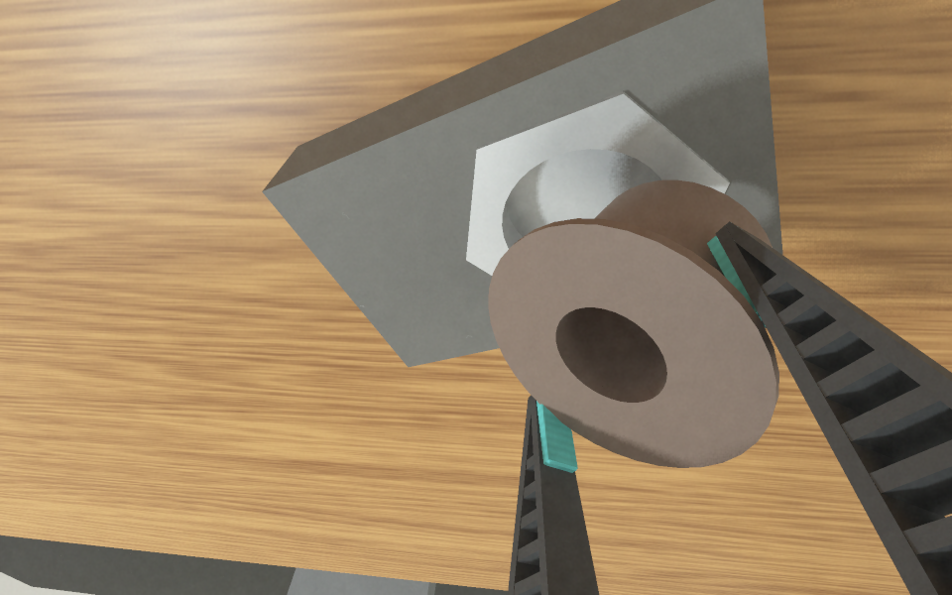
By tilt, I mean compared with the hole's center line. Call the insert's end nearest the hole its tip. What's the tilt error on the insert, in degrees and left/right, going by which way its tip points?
27° right

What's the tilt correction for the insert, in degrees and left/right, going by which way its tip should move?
27° left

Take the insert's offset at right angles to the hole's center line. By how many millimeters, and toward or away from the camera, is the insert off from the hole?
6.8 mm away from the camera.

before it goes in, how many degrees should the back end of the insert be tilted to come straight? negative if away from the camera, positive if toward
-13°

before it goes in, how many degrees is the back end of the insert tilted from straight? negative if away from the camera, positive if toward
+13°

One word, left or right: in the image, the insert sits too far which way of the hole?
right

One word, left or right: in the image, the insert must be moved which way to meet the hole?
left

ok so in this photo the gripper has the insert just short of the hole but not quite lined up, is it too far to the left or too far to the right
too far to the right
